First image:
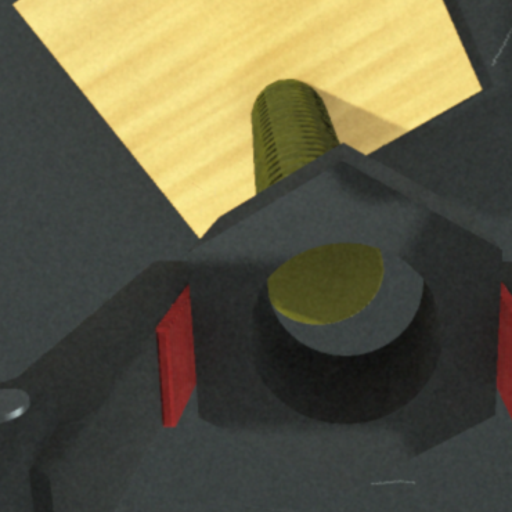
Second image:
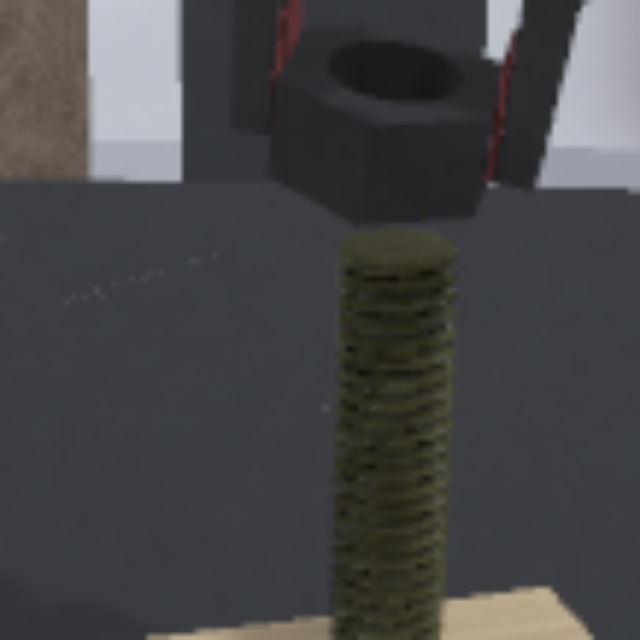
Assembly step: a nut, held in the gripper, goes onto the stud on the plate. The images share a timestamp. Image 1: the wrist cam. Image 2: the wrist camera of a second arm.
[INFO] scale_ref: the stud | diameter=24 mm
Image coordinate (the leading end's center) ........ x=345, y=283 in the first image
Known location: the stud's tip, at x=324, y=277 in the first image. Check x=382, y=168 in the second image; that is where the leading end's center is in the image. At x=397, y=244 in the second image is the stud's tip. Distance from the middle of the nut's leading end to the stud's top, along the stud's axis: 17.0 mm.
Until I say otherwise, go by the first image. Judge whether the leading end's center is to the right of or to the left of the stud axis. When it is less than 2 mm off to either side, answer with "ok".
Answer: Right
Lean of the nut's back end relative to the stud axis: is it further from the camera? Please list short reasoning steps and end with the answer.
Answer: If it were straight, the nut would be seen about 35° from end-on
It's seen about 19° from end-on
Its back end leans 35 - 19 = 16° nearer to the camera, so its leading end points further from the camera
Answer: No
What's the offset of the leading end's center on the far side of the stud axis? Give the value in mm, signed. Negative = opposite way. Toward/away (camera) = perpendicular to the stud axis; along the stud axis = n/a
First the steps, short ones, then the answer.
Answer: The first image: leading end at x=345, y=283, stud at x=324, y=277
The second image: leading end at x=382, y=168, stud at x=397, y=244
Let g be the gap along the axis, d the offset away from the first image's camera, and s the offset to the right in the first image
s ≈ 3.3 mm
In the first image it looks 1.7 mm out along the axis: 0.56 g + 0.83 d - 0.02 s = 1.7
In the second image it looks 13.9 mm out along the axis: 0.96 g + 0.26 d - 0.01 s = 13.9
Solving: g = 17.1 mm, d = -9.4 mm
Answer: -9.4
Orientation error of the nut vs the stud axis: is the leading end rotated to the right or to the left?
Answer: Right
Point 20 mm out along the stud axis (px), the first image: x=339, y=346
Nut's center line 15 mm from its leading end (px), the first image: x=345, y=320
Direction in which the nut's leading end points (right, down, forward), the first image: [0.01, -0.22, 0.97]
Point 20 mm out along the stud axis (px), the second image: x=399, y=142
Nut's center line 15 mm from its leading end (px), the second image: x=391, y=97
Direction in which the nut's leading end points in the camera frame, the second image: [-0.07, 0.81, 0.59]
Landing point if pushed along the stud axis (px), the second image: x=381, y=257
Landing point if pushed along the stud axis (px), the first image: x=331, y=230
